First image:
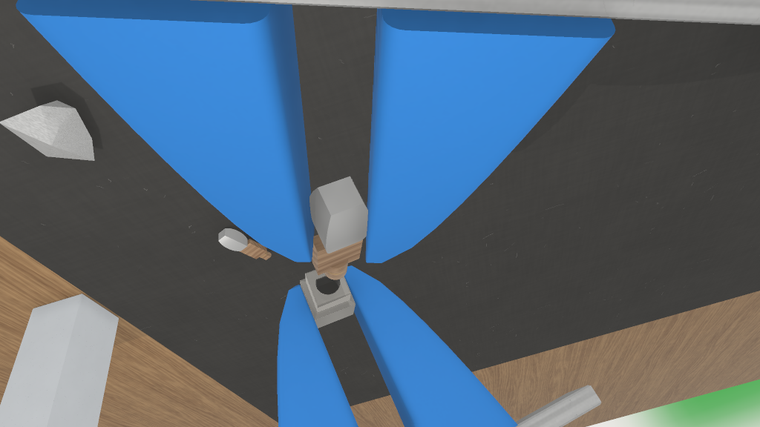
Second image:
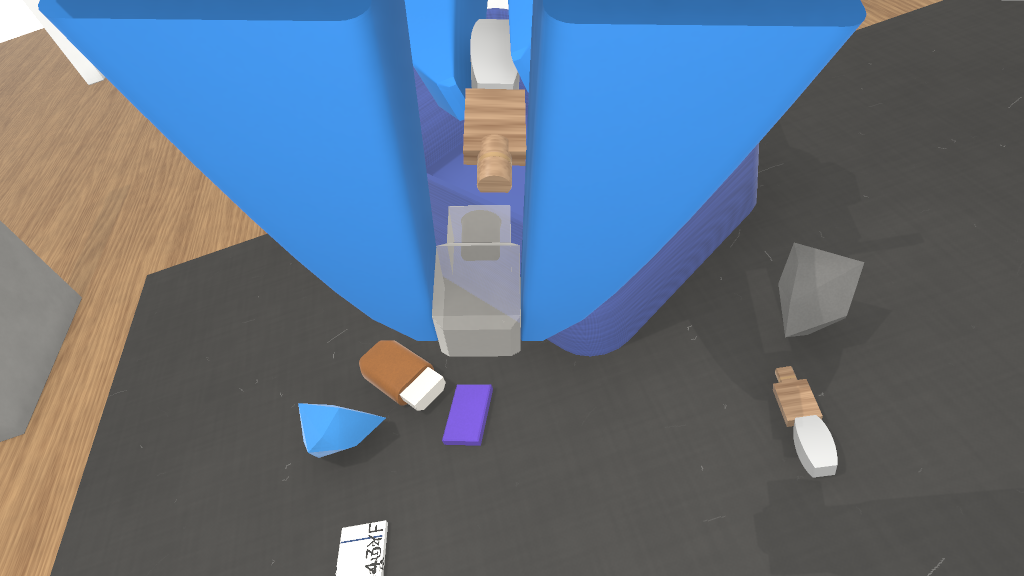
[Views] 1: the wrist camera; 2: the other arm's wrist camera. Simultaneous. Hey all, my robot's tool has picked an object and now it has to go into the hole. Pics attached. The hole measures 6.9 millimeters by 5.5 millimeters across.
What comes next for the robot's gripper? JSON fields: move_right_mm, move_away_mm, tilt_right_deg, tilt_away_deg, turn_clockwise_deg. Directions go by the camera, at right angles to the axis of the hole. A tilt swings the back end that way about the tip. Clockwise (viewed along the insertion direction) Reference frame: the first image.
{"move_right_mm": -1.9, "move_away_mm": -1.3, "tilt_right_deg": 0, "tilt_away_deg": 0, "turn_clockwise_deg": 3}
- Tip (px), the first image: [335, 269]
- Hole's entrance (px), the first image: [327, 282]
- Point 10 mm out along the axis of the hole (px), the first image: [328, 271]
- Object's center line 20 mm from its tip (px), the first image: [337, 241]
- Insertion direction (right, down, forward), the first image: [-0.11, 0.45, 0.89]
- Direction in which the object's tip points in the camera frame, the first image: [-0.11, 0.45, 0.89]
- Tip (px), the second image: [494, 186]
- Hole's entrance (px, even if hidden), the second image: [481, 222]
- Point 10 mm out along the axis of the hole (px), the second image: [482, 178]
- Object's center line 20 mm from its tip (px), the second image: [495, 109]
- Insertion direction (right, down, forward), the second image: [0.01, 0.87, -0.49]
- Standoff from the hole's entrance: 8.5 mm
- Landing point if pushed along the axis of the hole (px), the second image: [494, 223]
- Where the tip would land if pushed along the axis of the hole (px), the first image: [334, 278]
